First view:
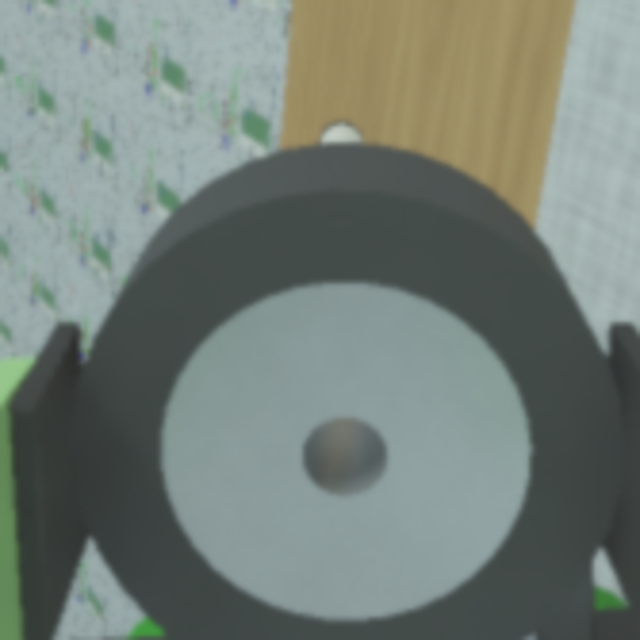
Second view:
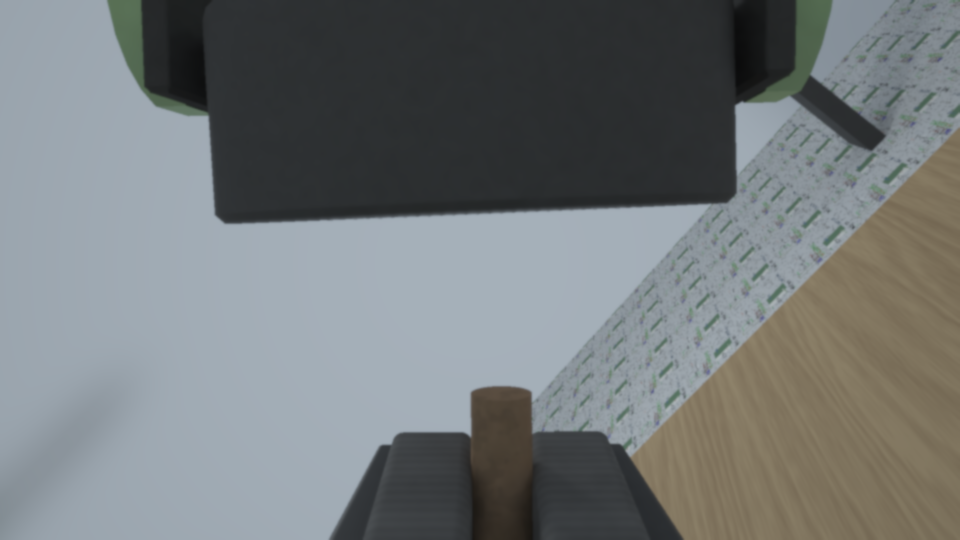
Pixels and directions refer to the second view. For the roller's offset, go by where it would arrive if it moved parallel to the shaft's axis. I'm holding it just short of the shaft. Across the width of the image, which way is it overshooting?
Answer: To the left.
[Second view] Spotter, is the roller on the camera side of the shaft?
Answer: No
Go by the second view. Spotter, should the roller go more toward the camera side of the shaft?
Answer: Yes
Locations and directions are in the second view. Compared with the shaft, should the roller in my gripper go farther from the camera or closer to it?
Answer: It should go closer to the camera.
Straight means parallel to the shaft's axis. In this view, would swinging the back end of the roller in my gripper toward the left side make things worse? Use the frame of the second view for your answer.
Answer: Yes
